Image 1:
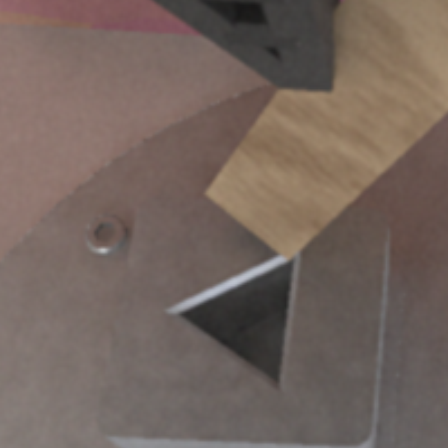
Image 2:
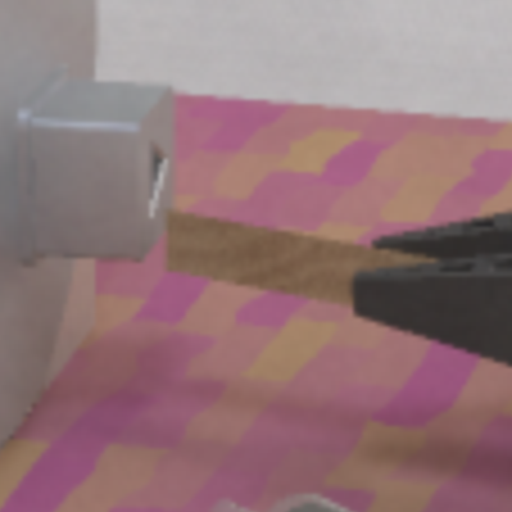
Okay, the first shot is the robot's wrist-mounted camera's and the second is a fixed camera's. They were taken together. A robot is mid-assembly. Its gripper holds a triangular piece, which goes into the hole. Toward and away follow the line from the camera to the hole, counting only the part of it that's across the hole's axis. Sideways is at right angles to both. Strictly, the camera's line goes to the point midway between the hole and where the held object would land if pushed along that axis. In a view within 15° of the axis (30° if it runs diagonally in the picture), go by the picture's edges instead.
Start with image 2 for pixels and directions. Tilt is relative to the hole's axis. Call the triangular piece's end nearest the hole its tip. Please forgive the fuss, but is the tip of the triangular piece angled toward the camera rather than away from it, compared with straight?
No
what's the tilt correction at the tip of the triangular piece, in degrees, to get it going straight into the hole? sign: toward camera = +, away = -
+20°
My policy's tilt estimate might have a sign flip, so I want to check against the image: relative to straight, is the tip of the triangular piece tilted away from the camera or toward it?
The tip is tilted away from the camera.
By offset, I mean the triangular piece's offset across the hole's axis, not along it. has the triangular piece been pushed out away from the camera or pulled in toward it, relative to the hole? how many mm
pushed out away from the camera, 3 mm
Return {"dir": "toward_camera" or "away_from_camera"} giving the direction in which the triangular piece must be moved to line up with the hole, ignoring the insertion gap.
{"dir": "toward_camera"}
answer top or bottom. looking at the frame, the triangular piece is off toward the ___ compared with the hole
bottom
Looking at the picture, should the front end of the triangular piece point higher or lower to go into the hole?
lower
